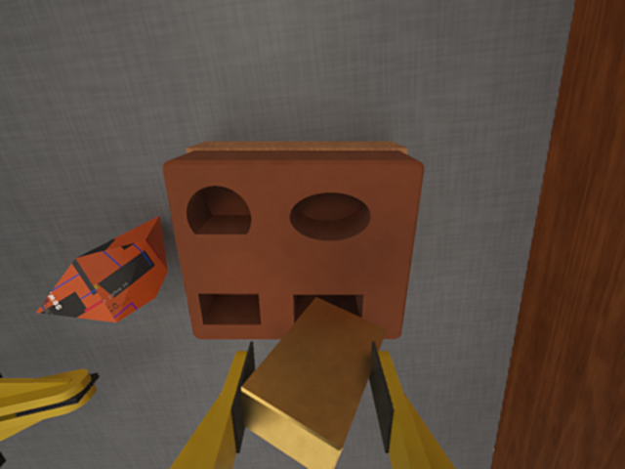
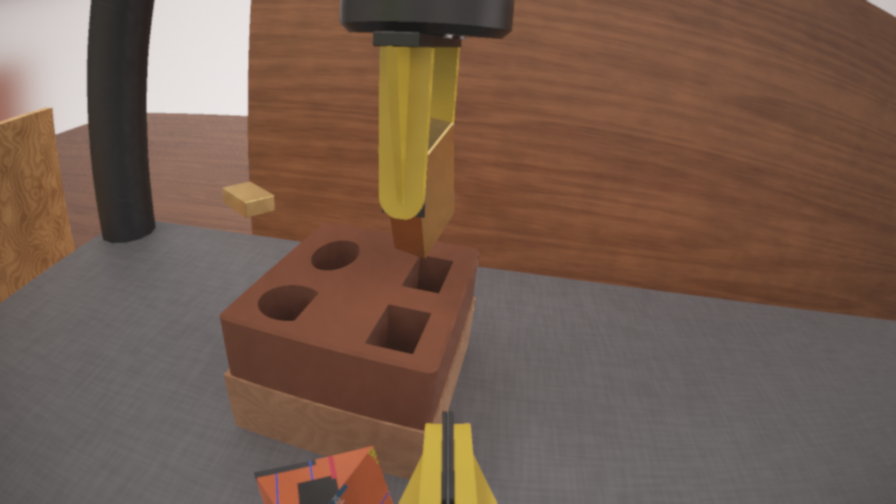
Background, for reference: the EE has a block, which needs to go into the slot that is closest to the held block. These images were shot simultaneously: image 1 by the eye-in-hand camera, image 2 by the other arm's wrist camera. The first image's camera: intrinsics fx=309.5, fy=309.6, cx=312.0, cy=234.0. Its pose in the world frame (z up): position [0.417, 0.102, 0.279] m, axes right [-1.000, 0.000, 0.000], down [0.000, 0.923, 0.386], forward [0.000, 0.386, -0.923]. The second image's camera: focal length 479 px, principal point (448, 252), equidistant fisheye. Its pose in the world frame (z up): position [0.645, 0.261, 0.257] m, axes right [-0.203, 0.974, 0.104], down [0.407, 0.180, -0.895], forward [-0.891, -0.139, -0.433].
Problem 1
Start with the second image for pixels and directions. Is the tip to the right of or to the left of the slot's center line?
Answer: left
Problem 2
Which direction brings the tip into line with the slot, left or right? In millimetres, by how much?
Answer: 4 mm right
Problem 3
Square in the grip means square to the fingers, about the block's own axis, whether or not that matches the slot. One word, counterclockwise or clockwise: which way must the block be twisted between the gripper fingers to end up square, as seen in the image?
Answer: counterclockwise
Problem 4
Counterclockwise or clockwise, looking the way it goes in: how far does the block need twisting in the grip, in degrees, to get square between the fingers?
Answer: counterclockwise, 12 degrees
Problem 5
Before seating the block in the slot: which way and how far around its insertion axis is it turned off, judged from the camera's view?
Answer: clockwise 12°
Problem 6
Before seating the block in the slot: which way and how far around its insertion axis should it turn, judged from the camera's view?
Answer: counterclockwise 12°
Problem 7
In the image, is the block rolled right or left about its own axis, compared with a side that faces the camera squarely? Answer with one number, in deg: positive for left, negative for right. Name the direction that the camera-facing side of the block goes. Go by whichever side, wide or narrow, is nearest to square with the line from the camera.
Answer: 30
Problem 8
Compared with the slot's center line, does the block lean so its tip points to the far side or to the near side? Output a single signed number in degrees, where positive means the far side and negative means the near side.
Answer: 24
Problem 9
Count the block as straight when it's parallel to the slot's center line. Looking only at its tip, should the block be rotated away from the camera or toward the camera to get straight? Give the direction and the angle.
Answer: Toward the camera, 24°
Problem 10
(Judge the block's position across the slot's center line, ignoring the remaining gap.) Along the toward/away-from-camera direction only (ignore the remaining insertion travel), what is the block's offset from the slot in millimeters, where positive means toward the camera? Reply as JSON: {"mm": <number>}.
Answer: {"mm": -9}
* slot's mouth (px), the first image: (328, 309)
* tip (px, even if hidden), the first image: (346, 325)
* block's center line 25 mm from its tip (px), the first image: (327, 357)
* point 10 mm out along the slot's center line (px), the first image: (328, 320)
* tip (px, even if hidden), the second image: (425, 230)
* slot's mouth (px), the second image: (428, 272)
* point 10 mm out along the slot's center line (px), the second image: (430, 257)
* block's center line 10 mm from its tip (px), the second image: (424, 218)
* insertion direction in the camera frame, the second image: [-0.10, 0.90, 0.43]
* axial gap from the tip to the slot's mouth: 22 mm
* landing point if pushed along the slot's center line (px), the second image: (422, 264)
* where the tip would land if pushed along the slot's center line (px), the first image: (342, 301)
